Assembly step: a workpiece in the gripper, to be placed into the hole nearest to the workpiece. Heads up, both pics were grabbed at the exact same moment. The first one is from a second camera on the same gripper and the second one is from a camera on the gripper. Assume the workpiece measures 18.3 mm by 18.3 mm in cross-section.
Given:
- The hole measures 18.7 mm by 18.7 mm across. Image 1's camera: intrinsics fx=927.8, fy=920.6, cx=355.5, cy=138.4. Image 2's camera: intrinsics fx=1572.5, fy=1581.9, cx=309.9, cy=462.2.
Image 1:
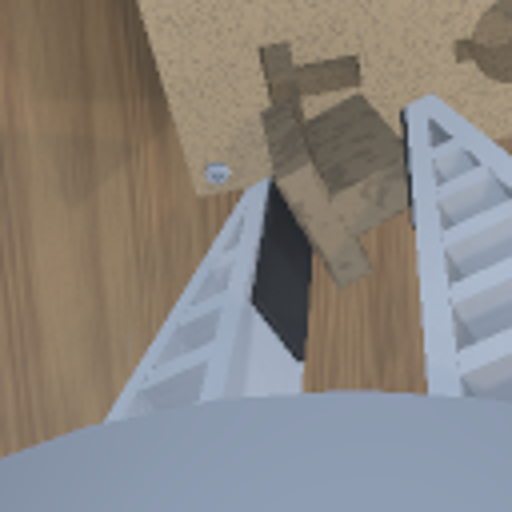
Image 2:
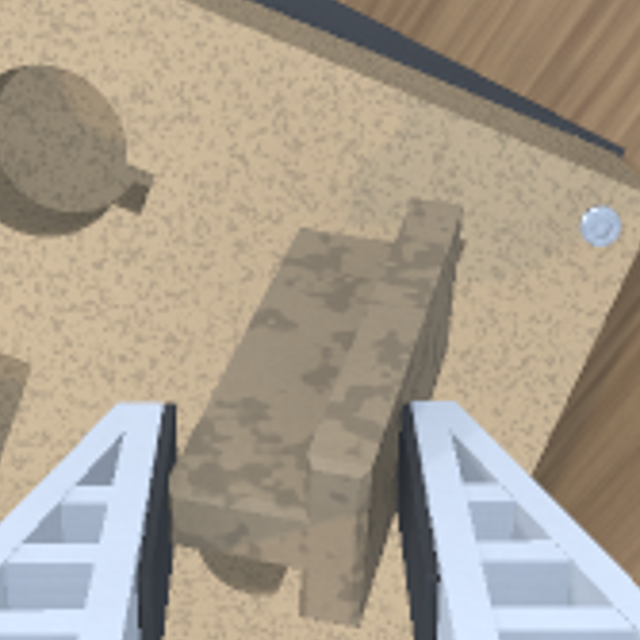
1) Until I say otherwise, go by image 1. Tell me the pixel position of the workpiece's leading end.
[325, 129]
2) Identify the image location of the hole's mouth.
[313, 79]
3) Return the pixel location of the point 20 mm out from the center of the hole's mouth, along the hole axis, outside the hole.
[323, 132]
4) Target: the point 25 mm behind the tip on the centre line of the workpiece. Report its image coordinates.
[342, 160]
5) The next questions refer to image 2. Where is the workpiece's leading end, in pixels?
[377, 263]
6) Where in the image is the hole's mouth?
[365, 283]
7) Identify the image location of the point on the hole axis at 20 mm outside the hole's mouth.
[363, 322]
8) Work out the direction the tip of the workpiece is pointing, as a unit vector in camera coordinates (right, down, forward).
[0.23, -0.57, 0.79]
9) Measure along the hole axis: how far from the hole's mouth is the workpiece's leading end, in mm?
11.3 mm
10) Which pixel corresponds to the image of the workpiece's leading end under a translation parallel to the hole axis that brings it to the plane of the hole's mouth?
[378, 244]
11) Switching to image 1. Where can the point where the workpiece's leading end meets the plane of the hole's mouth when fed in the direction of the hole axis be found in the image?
[319, 100]
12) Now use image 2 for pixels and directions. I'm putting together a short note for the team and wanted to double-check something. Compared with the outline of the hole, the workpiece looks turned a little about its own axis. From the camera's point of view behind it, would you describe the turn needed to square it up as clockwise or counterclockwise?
Clockwise
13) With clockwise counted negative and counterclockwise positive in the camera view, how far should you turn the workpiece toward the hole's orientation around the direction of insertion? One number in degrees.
-17°
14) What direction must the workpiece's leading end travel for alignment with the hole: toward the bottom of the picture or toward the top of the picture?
down
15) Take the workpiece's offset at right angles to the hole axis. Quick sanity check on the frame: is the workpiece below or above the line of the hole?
Above
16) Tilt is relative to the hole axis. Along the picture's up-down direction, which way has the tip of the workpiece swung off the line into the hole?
Upward
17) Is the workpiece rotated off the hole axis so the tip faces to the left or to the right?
right
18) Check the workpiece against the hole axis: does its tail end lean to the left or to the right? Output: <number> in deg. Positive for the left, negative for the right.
11
